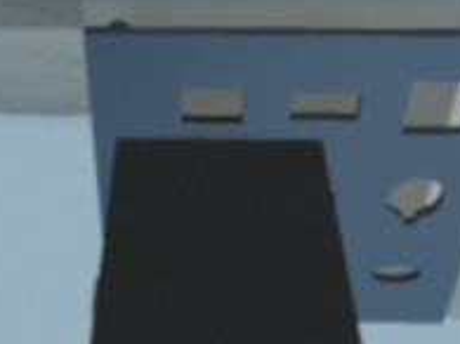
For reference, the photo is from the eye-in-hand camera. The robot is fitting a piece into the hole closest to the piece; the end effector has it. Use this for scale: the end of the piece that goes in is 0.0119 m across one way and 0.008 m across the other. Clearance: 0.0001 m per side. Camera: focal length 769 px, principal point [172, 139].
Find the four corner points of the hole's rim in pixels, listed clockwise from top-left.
[181, 89], [244, 89], [242, 123], [181, 122]

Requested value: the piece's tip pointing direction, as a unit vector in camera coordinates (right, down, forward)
[0.03, -0.63, 0.77]

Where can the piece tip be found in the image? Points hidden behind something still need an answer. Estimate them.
[215, 148]

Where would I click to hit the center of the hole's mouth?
[212, 106]

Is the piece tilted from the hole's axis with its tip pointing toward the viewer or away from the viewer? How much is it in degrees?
0°

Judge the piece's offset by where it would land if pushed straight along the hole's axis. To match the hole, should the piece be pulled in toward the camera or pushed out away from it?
Pushed out

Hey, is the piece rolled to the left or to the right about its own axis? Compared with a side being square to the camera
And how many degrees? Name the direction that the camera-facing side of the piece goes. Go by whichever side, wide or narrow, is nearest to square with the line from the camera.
3° right

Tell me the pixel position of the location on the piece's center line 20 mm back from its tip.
[218, 233]

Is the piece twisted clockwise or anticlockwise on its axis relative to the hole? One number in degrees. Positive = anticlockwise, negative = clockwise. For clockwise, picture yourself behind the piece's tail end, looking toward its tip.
0

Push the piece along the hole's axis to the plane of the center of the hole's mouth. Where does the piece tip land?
[213, 80]
